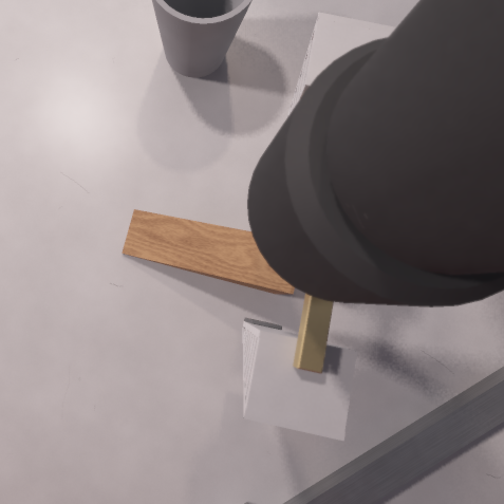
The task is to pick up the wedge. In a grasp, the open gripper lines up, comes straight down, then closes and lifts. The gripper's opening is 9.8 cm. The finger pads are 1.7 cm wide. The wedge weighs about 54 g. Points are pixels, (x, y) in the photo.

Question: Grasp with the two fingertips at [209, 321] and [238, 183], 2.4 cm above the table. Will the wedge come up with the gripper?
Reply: Yes.
